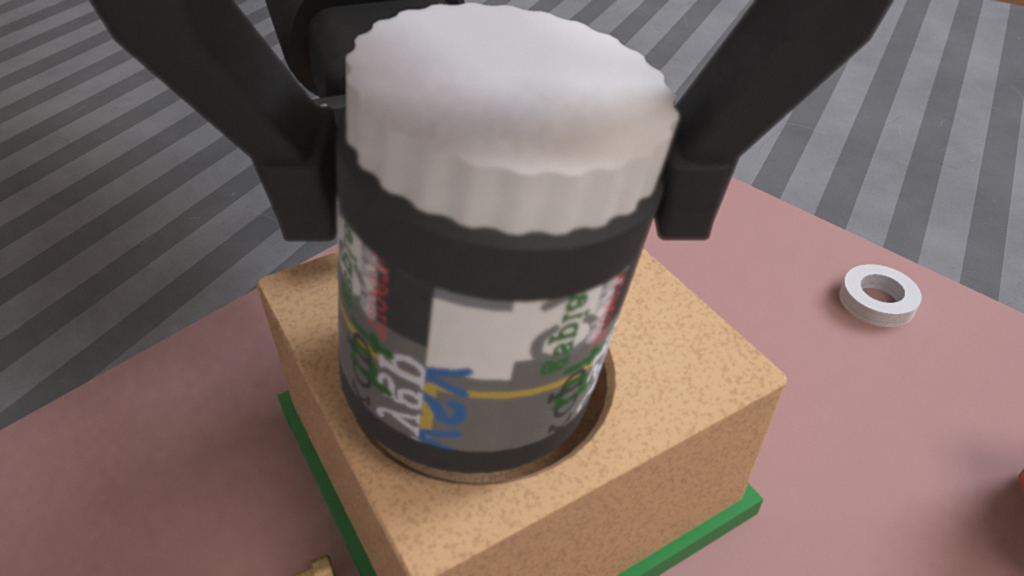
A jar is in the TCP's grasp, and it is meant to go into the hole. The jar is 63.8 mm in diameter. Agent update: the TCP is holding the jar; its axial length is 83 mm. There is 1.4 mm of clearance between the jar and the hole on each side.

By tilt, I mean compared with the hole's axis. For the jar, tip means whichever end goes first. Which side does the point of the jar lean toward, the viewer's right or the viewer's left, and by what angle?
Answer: The viewer's left, 8°
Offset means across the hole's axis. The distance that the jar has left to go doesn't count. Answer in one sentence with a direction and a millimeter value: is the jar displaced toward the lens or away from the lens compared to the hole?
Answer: It is displaced 4.5 mm toward the lens.
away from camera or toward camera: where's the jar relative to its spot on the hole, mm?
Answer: toward camera, 4.5 mm
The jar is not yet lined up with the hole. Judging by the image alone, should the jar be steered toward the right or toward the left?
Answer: Toward the right
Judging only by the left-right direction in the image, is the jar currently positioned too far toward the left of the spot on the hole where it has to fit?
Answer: Yes
